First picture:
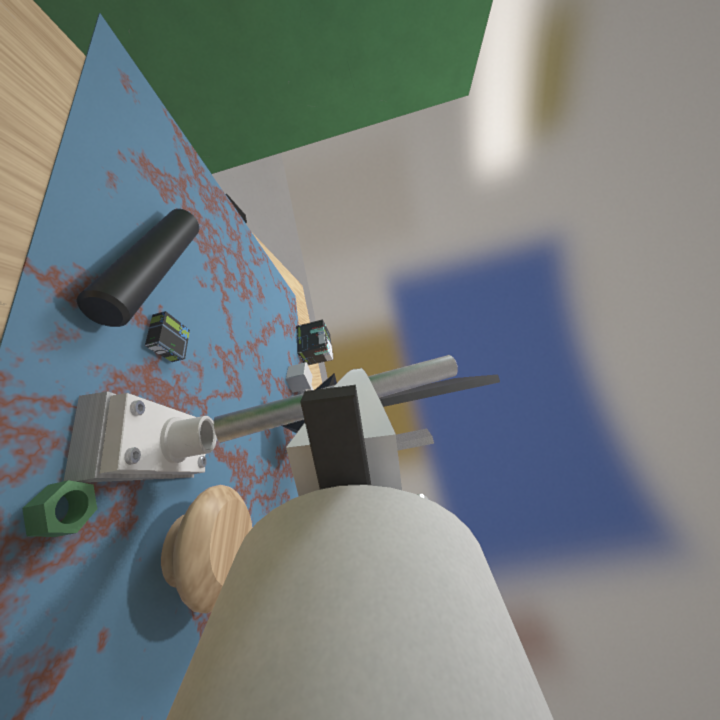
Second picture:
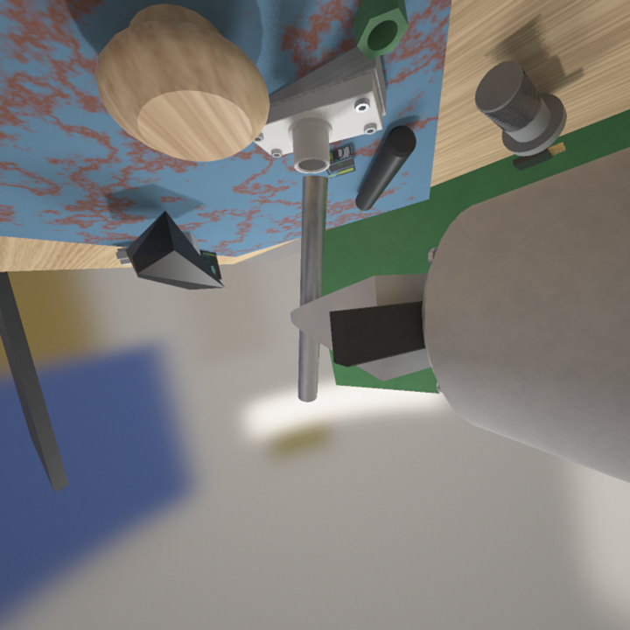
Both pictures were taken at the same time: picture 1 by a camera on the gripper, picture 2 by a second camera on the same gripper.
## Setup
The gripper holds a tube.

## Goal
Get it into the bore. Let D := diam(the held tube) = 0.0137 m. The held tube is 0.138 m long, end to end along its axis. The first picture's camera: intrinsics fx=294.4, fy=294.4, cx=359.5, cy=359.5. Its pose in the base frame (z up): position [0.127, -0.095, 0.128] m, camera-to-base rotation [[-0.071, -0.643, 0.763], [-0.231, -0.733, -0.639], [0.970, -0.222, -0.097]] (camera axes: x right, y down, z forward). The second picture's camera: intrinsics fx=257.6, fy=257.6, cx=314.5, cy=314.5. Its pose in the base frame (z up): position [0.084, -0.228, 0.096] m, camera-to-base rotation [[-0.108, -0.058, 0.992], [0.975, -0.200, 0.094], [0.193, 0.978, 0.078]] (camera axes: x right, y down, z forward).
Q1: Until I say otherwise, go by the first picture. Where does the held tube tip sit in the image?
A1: (218, 429)
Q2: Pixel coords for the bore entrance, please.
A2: (208, 434)
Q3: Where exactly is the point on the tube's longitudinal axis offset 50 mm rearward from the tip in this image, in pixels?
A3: (313, 403)
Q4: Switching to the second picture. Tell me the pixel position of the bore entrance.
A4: (311, 166)
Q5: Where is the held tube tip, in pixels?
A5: (315, 178)
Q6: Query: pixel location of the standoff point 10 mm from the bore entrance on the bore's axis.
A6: (312, 186)
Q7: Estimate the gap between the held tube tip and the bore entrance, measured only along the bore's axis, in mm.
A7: 6 mm
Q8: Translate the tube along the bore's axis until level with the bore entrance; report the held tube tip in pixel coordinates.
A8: (314, 166)
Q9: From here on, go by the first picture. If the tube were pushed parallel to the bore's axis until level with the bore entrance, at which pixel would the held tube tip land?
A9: (207, 431)
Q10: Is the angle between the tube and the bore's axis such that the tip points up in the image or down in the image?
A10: Down
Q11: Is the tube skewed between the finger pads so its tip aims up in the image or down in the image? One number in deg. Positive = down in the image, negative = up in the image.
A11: 1
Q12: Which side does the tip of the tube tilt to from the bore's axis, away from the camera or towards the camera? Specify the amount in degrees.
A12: Towards, 10 degrees
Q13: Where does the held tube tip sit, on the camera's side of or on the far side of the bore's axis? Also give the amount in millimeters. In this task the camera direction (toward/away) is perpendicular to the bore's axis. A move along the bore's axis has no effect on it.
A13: Camera's side, 1 mm
